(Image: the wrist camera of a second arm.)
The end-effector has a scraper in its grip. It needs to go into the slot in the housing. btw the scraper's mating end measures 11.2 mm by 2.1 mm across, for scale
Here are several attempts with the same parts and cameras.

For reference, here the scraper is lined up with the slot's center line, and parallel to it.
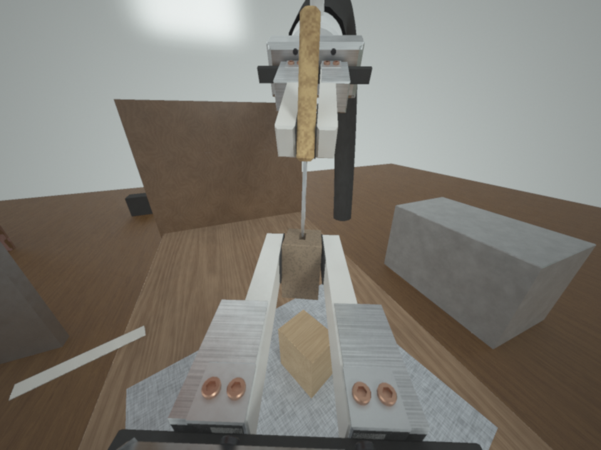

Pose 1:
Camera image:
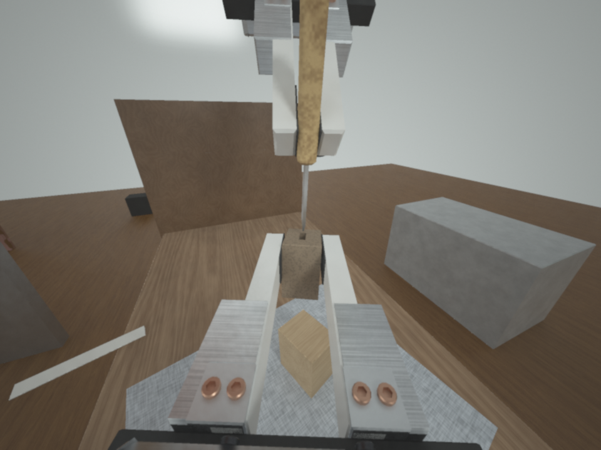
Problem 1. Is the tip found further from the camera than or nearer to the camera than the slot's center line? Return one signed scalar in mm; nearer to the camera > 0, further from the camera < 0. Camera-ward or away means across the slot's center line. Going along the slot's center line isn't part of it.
-5.3

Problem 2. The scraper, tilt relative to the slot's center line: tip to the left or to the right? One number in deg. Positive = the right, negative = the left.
-1

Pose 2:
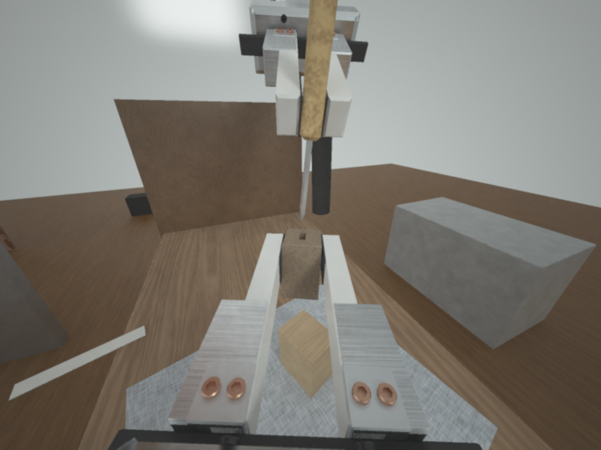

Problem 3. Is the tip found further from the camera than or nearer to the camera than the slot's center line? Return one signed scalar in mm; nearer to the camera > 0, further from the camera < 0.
4.8

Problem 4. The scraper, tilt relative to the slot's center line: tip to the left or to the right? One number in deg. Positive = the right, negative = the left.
-3

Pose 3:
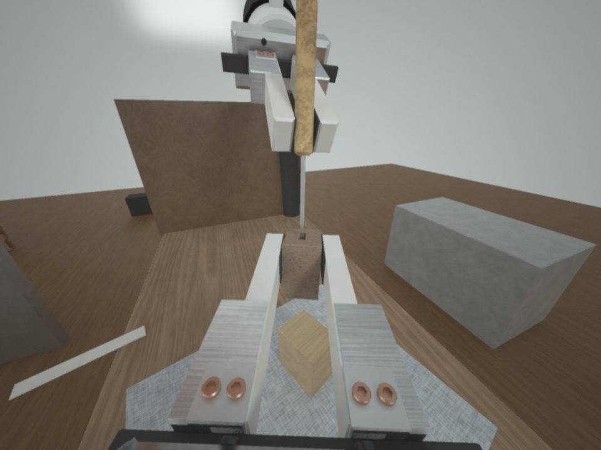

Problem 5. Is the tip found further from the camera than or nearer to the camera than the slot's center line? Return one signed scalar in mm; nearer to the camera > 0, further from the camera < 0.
2.3

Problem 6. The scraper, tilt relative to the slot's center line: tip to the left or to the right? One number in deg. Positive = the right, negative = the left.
1

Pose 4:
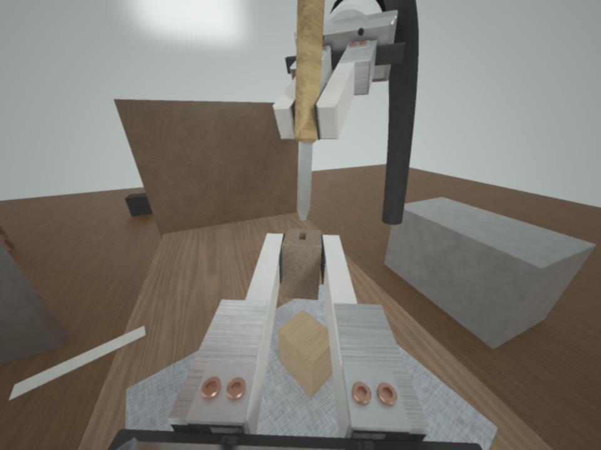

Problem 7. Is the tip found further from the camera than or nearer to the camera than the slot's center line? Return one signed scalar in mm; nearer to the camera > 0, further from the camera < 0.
-1.5

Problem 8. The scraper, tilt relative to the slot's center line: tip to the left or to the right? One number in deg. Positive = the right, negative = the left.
0

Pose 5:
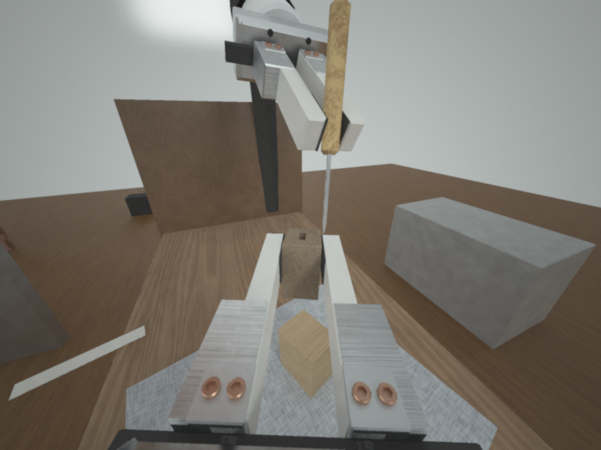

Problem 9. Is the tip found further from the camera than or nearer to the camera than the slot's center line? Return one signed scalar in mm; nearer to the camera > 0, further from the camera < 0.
1.4

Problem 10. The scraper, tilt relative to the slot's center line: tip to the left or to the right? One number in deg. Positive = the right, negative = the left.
0

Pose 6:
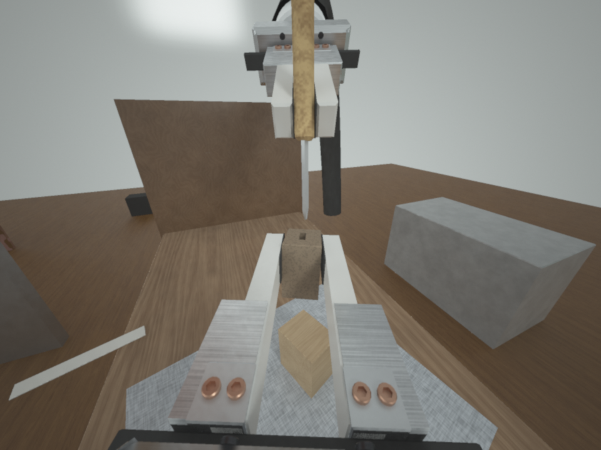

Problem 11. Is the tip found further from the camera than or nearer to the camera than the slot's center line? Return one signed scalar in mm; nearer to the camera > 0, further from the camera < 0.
-1.3

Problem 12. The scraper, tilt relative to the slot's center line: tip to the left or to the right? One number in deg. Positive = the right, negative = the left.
3

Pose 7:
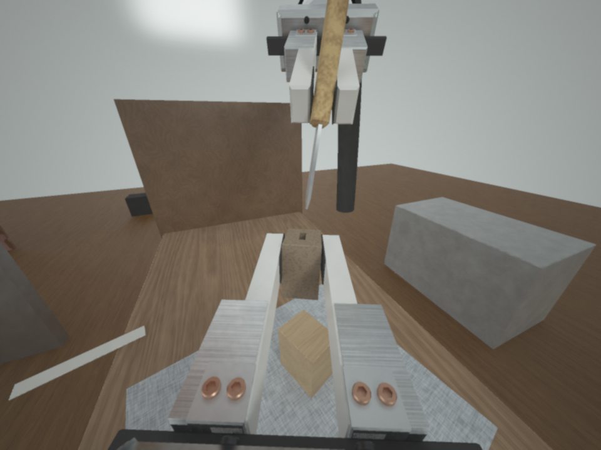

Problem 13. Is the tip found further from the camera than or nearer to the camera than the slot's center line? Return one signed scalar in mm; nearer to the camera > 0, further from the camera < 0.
4.0

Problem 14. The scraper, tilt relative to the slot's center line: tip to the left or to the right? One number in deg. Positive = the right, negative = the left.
-6
